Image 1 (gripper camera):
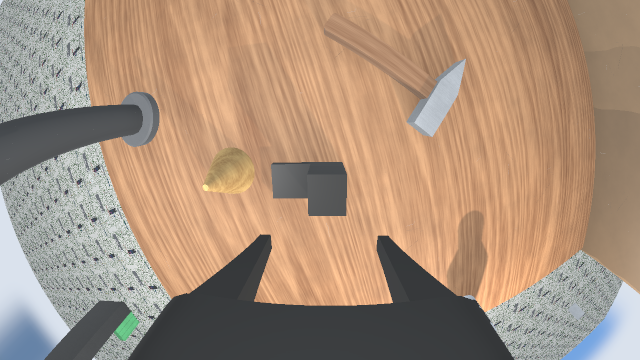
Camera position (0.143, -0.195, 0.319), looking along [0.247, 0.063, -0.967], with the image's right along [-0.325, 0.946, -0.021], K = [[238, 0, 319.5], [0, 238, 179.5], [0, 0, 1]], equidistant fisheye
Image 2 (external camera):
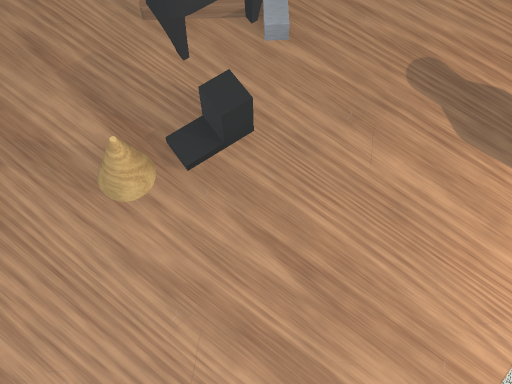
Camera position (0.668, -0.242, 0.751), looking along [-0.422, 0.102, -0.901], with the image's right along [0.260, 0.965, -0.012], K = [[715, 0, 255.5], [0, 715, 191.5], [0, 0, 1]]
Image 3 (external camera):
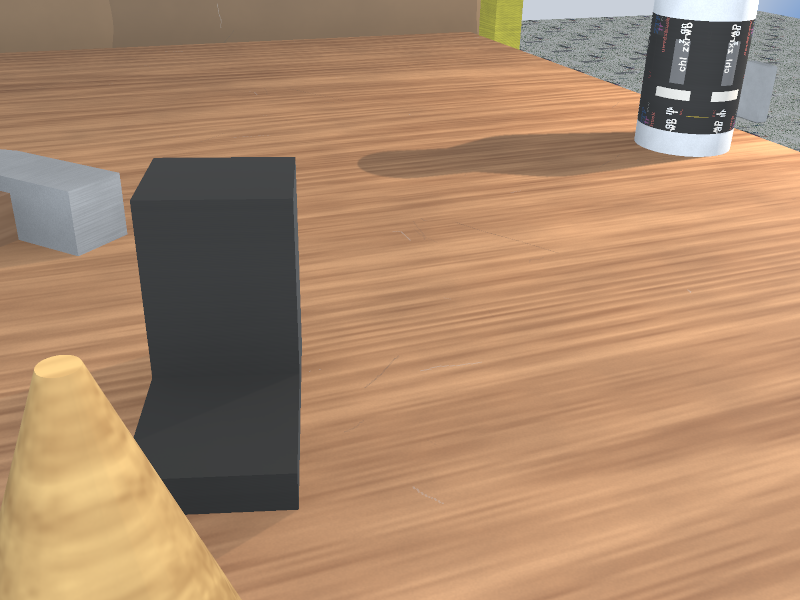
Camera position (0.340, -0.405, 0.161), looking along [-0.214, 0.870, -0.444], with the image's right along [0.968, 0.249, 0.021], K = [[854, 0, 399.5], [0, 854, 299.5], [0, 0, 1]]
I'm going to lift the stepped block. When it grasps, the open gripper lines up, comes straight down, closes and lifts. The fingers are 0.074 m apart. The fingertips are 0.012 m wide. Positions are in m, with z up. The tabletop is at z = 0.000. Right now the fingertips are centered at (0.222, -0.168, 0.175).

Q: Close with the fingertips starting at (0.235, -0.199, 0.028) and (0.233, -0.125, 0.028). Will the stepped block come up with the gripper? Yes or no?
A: Yes
